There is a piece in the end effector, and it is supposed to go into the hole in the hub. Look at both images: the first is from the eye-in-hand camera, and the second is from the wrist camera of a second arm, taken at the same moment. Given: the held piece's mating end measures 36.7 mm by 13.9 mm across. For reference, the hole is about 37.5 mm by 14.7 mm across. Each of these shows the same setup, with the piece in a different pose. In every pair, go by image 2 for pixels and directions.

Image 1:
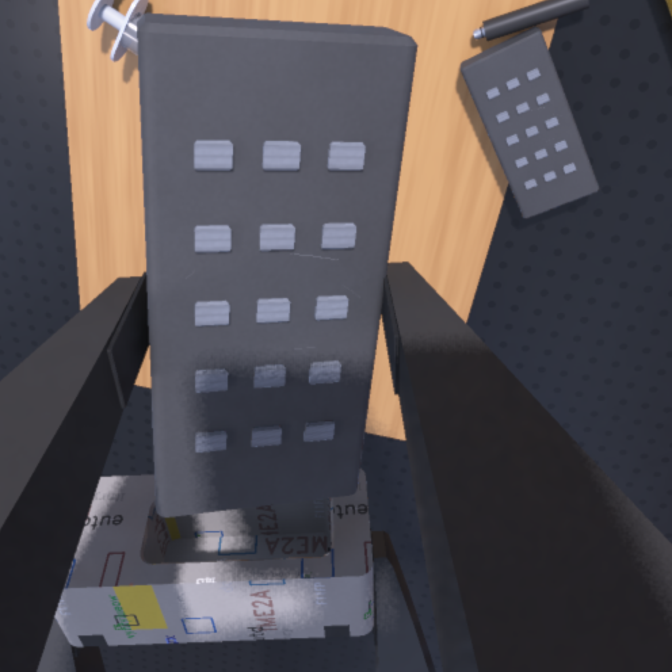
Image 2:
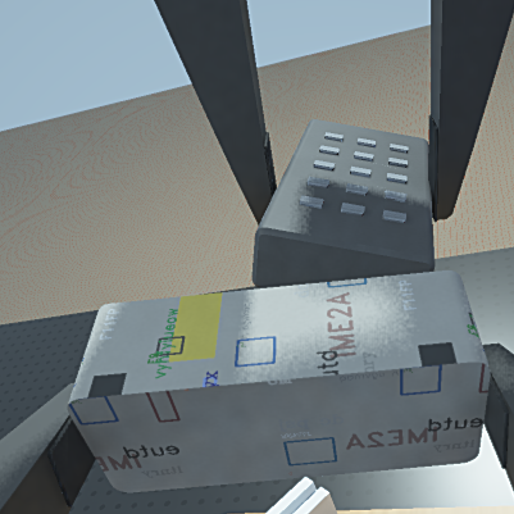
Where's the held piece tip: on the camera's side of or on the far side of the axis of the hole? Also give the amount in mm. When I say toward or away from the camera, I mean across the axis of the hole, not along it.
Camera's side, 2 mm
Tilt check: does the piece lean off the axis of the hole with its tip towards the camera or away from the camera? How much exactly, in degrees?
Towards, 10°
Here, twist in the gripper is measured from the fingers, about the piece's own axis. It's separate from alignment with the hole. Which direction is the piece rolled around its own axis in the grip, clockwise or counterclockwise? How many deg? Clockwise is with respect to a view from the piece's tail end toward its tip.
Counterclockwise, 13°
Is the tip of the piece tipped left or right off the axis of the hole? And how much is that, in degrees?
Left, 8°
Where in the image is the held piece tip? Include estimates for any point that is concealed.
(340, 275)

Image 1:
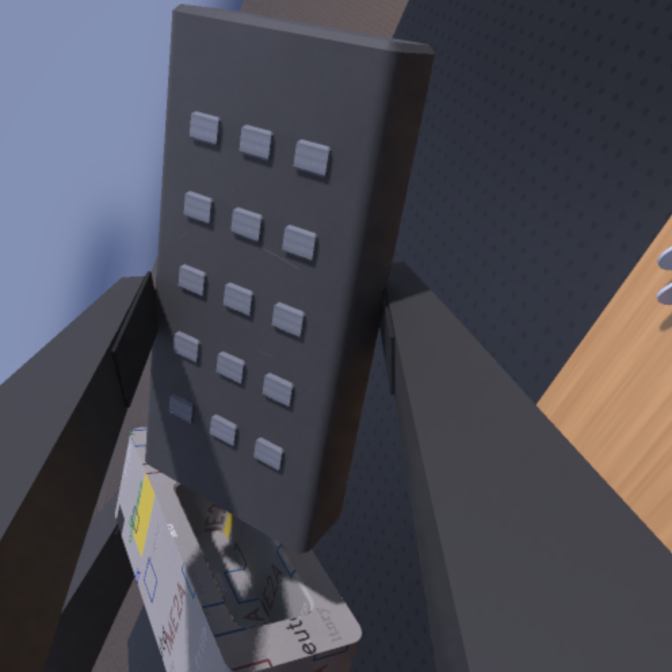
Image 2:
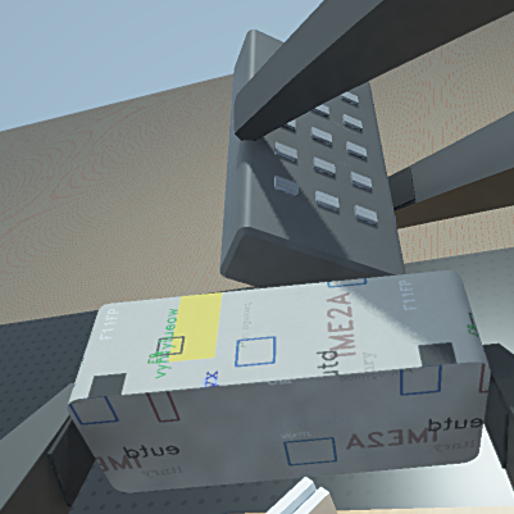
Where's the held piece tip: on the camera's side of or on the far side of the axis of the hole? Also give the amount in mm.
Camera's side, 3 mm
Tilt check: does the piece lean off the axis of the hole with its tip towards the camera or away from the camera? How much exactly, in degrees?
Away, 7°
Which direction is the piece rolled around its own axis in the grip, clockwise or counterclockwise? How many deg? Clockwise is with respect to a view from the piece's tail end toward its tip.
Clockwise, 31°
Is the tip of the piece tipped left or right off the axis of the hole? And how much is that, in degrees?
Right, 1°
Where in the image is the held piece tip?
(315, 281)

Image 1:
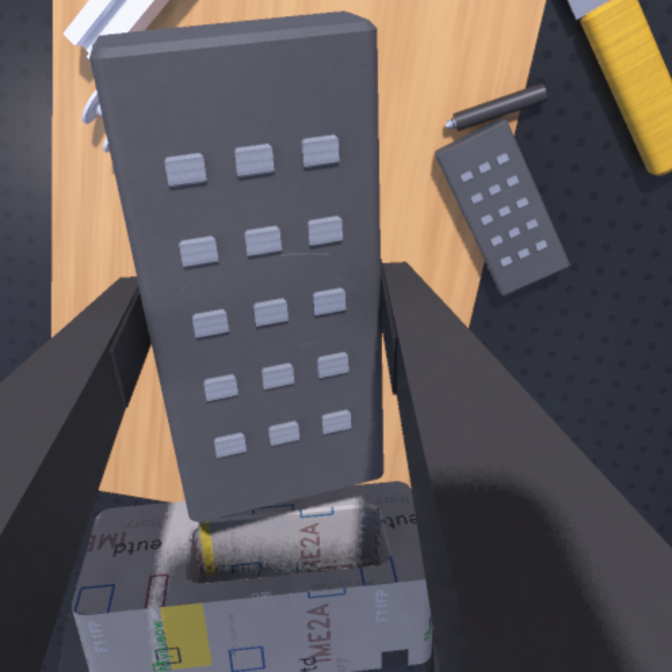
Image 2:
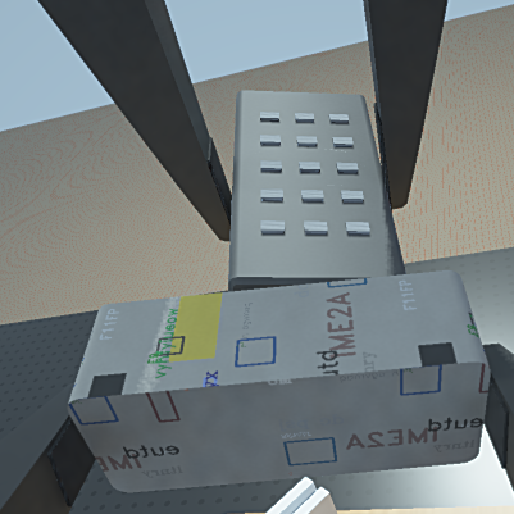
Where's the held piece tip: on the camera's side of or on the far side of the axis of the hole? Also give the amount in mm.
Far side, 4 mm
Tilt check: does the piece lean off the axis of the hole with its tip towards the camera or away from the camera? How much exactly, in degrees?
Away, 4°
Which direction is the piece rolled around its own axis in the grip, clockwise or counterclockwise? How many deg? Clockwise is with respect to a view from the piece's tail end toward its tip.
Counterclockwise, 14°
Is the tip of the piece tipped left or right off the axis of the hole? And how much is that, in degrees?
Right, 2°
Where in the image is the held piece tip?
(318, 306)

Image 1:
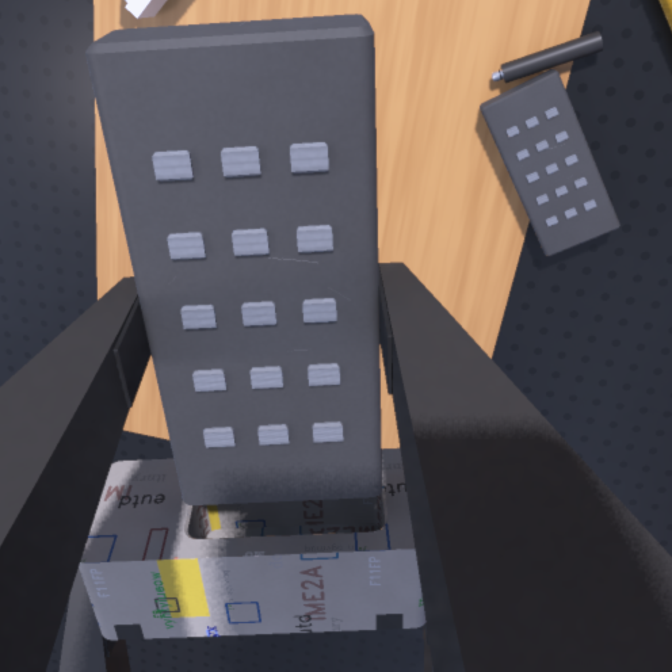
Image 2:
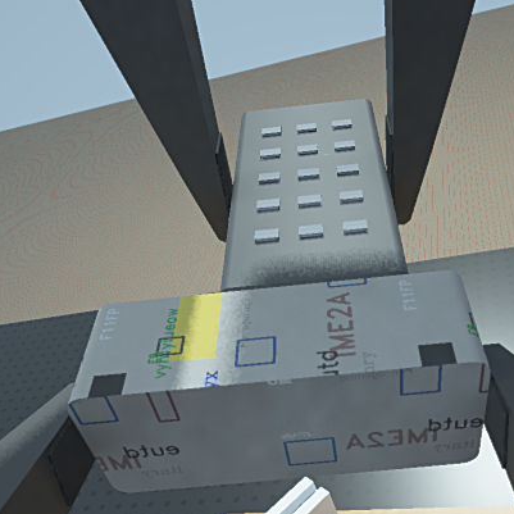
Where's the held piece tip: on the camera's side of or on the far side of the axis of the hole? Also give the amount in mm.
0 mm
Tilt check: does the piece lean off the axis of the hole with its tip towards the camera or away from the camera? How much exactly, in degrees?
0°
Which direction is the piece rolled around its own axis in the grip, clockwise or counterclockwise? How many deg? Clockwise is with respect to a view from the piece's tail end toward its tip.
0°
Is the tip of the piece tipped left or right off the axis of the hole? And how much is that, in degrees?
0°
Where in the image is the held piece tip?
(317, 311)
